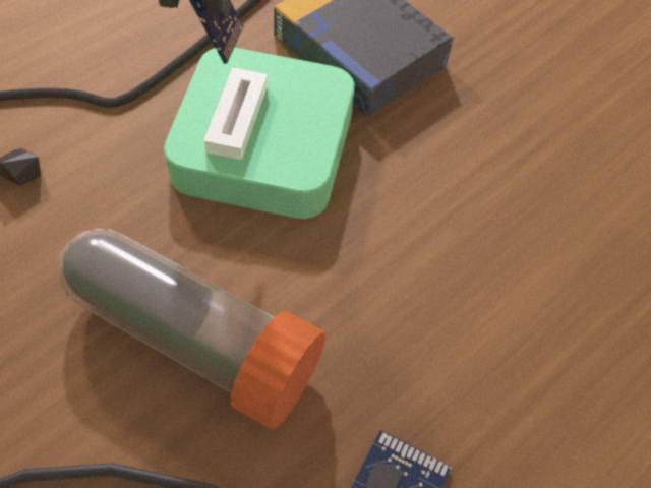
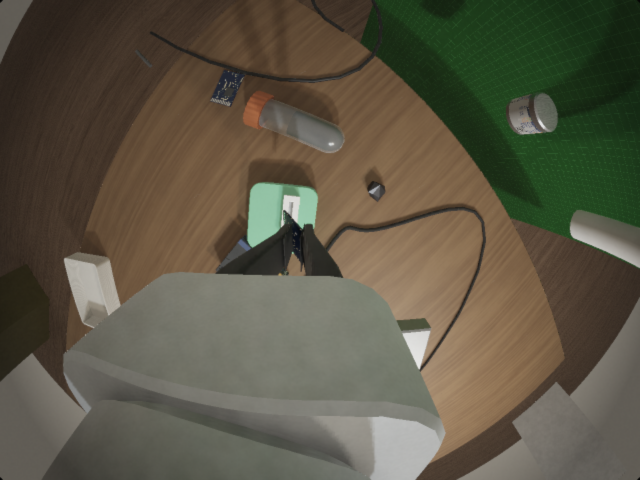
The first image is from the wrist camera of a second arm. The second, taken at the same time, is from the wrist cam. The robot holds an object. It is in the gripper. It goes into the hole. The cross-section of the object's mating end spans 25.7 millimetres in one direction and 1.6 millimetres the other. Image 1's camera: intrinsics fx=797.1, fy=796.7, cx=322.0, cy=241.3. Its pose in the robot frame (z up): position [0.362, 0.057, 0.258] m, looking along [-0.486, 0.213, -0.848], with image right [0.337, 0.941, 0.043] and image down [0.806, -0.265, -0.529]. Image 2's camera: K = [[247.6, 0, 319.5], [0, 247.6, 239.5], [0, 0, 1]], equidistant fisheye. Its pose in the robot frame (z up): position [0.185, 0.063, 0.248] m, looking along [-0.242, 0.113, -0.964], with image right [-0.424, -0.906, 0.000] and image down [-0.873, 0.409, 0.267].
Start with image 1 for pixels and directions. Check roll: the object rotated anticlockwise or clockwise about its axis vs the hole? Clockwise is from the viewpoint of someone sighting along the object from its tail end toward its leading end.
anticlockwise

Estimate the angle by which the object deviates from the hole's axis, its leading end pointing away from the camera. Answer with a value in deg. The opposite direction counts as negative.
-21

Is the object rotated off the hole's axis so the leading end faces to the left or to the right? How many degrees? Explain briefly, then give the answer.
Leading end at [234, 45]
10 mm back along its center line: [221, 20]
If it were straight, that would be at [232, 23]
The difference has a component of 11.4 px to the left
At about 2.95 px/mm, that's 11.4 / 2.95 = 3.9 mm
Its tail end leans asin(3.9 / 10) = 23° that way, so its leading end points to the right
=> 23 degrees right

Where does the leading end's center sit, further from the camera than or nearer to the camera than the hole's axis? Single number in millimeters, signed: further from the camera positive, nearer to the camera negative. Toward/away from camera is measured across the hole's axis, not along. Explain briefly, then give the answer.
Image 1: leading end at [234, 45], hole at [236, 106]
Image 2: leading end at [284, 224], hole at [289, 216]
Let g be the gap along the axis, d the offset away from image 1's camera, and s the offset to the right in image 1
s ≈ 0.8 mm
In image 1 it looks 21.2 mm out along the axis: 0.66 g + 0.75 d = 21.2
In image 2 it looks -0.3 mm across the axis (right is positive): 0.73 d - 0.69 s = -0.3
Solving: g = 31.7 mm, d = 0.3 mm
=> 0.3
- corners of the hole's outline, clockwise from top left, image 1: [241, 79], [250, 81], [231, 134], [221, 132]
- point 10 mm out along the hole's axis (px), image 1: [235, 88]
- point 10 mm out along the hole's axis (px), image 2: [288, 218]
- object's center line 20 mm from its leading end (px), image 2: [293, 236]
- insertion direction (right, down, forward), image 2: [0.00, -0.27, 0.96]
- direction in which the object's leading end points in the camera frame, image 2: [-0.45, -0.47, 0.76]
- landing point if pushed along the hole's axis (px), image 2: [288, 217]
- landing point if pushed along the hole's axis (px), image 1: [238, 105]
